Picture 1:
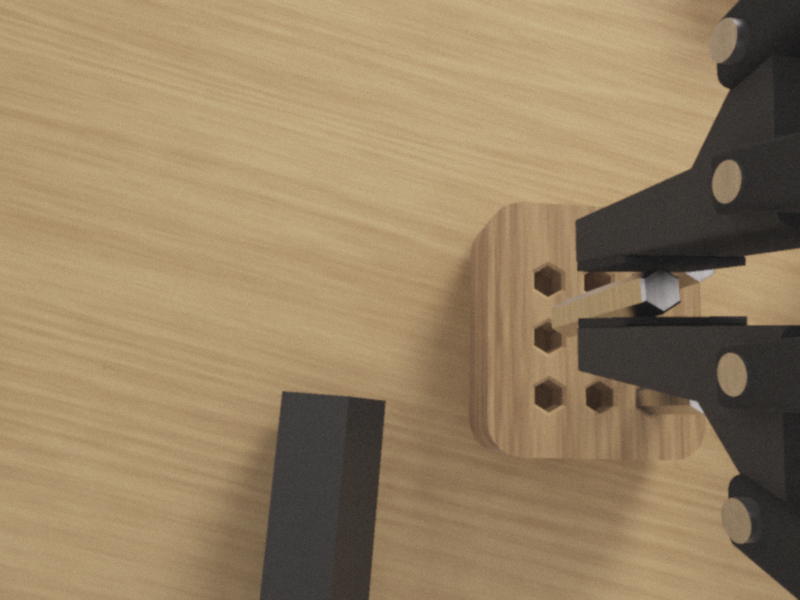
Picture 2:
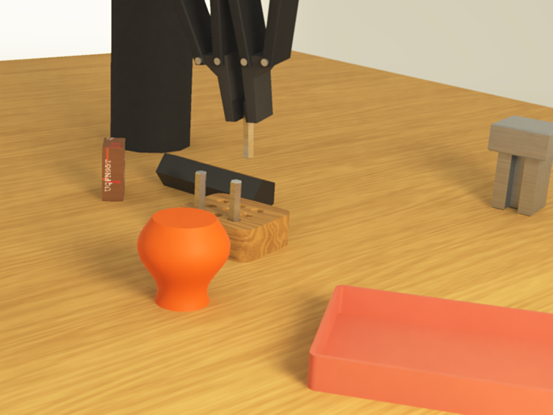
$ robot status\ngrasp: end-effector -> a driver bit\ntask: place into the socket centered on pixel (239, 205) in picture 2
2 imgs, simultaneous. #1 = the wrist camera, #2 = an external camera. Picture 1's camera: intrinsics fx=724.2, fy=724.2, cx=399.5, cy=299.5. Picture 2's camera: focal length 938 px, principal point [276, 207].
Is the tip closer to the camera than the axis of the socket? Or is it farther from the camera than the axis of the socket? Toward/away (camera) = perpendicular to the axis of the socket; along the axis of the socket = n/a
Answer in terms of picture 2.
Farther
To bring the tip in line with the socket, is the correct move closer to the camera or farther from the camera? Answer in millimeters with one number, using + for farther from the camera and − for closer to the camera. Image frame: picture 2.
-5.3
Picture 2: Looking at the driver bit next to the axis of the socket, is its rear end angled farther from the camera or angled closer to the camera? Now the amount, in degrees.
5 deg closer
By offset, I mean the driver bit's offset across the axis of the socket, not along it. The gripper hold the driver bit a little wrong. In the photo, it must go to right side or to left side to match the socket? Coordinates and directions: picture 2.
Left side
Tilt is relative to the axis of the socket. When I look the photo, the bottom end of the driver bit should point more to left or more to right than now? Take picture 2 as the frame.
left
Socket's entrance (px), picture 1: [549, 337]
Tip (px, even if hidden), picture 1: [566, 319]
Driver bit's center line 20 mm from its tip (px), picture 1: [614, 304]
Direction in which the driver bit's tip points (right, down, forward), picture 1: [-0.20, 0.15, 0.97]
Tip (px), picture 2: [248, 157]
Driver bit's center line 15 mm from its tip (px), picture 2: [248, 135]
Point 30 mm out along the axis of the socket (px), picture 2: [242, 162]
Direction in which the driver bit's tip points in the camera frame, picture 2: [-0.01, 0.92, 0.39]
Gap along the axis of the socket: 32.4 mm
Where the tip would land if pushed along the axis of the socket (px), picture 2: [246, 203]
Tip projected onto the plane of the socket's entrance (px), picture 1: [522, 335]
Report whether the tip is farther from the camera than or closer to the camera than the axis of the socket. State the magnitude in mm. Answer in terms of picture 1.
6.1 mm closer
